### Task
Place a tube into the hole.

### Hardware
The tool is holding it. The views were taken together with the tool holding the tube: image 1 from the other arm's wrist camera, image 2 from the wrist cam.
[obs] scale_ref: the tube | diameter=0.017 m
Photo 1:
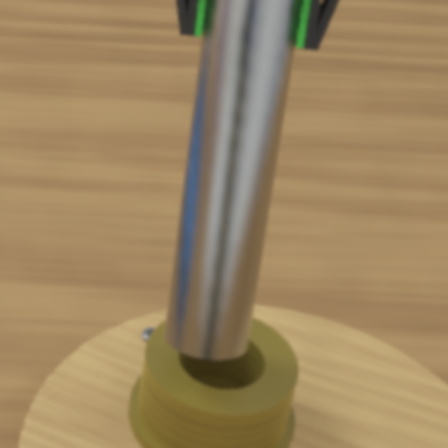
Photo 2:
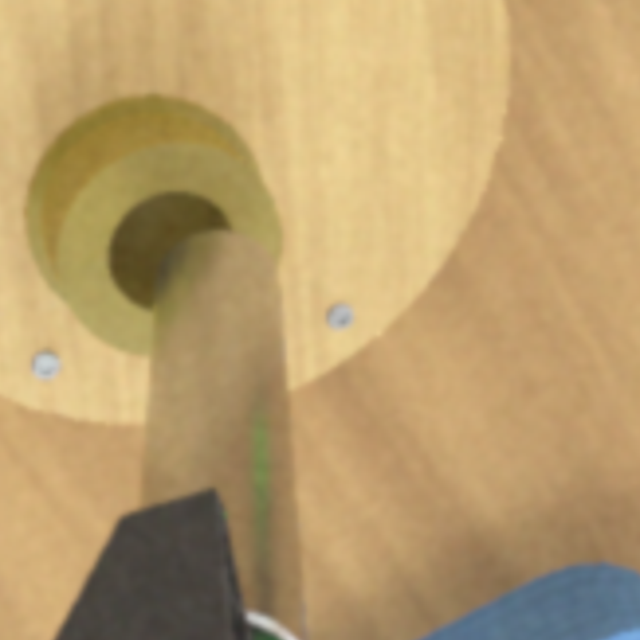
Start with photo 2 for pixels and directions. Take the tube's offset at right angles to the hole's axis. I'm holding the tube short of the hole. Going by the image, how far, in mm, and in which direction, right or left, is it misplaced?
4.7 mm, right

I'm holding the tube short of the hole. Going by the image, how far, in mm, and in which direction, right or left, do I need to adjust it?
4.7 mm, left

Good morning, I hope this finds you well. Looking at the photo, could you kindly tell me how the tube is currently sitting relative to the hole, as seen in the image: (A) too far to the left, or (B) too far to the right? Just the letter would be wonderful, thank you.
B

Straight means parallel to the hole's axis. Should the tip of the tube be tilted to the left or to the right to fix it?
The tip should be tilted to the left.

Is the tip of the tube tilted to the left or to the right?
The tip is tilted to the right.

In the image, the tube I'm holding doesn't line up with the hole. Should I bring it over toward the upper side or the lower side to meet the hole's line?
upper

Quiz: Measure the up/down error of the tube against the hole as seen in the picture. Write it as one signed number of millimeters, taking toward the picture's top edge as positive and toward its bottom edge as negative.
-2.4 mm

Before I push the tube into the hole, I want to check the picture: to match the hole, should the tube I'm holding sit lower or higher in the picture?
higher

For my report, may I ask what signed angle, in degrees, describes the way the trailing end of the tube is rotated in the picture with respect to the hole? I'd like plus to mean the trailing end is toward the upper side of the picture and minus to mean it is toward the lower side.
-7°
